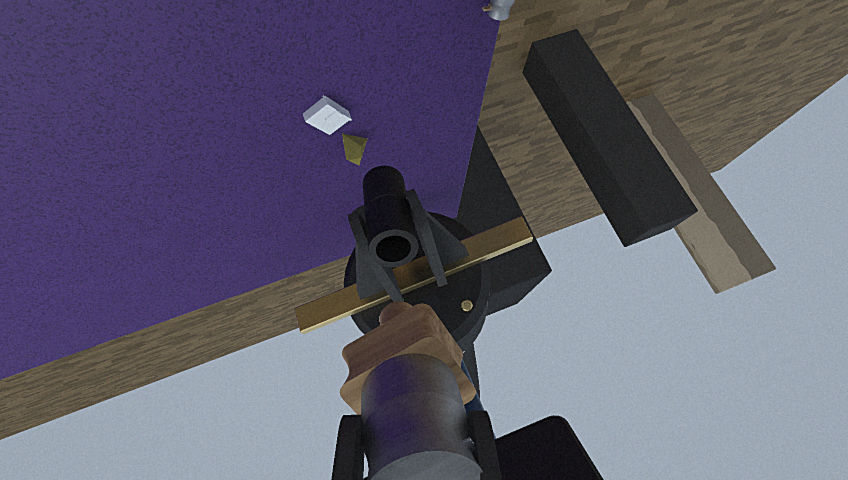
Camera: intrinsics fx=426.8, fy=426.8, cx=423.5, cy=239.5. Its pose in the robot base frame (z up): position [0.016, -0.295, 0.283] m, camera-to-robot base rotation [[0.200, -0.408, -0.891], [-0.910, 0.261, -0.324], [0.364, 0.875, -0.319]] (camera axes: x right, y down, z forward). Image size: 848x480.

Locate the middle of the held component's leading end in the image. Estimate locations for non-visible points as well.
(398, 316)
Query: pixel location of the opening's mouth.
(393, 249)
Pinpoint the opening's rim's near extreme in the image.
(391, 235)
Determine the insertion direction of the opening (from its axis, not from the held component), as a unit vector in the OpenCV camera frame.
[-0.16, -0.65, 0.75]
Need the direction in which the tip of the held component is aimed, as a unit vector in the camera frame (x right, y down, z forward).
[-0.14, -0.40, 0.91]
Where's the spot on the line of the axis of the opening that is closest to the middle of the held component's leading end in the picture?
(400, 296)
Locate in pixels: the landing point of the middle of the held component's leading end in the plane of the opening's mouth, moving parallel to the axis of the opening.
(391, 269)
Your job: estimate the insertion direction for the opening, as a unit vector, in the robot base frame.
[-0.43, -0.27, -0.86]
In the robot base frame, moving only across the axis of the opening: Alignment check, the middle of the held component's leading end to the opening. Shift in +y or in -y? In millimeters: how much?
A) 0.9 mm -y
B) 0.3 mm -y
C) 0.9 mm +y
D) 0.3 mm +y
A
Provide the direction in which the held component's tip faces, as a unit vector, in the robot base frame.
[-0.67, -0.27, -0.69]
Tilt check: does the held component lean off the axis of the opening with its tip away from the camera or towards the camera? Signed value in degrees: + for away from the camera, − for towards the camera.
17
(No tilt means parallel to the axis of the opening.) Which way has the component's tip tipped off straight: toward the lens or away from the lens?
Away from the lens, by 17°.
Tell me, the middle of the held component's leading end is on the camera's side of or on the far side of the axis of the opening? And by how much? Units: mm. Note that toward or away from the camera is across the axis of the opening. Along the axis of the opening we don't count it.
8.3 mm to the far side
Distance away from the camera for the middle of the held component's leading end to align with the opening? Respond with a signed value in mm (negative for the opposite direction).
-8.3
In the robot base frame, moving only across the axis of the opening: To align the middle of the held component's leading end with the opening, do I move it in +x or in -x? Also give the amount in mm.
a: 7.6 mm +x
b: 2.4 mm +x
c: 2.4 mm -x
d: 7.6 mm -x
a
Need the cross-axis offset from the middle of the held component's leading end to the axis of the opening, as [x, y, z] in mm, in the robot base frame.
[7.6, -0.9, -3.6]
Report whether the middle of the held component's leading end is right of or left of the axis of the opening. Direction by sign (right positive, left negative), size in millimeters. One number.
-1.6
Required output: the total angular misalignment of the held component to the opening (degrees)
17
